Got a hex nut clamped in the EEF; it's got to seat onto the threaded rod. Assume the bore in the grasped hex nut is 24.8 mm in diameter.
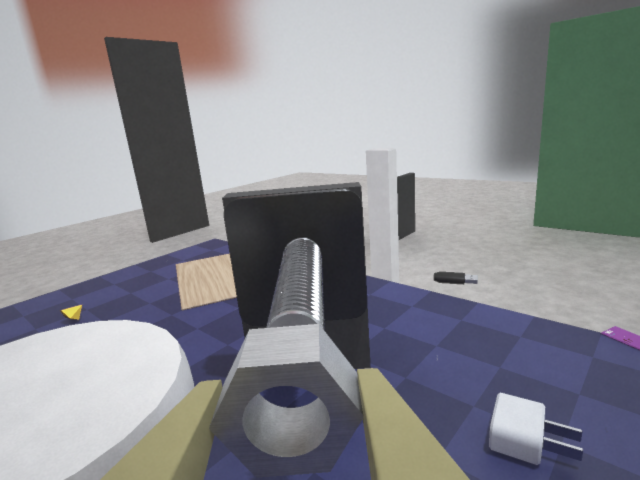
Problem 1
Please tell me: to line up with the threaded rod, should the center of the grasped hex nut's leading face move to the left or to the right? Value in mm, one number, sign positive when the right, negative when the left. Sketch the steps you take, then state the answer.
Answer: Leading end at (290, 377), threaded rod at (294, 338)
Gap along the axis ≈ 24.0 mm
Pushed straight on, it lands at (294, 338)
Its miss has a component of 0.6 px to the left
Scale that way ≈ 2.56 px/mm
Offset = 0.6 / 2.56 = 0.2 mm
Answer: 0.2
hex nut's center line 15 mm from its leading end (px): (287, 409)
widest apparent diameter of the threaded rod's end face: 55 px
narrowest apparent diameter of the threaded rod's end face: 48 px
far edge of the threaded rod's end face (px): (292, 361)
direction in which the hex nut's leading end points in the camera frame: [-0.01, -0.30, 0.95]
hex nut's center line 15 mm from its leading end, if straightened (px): (287, 409)
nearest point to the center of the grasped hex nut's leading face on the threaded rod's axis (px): (291, 377)
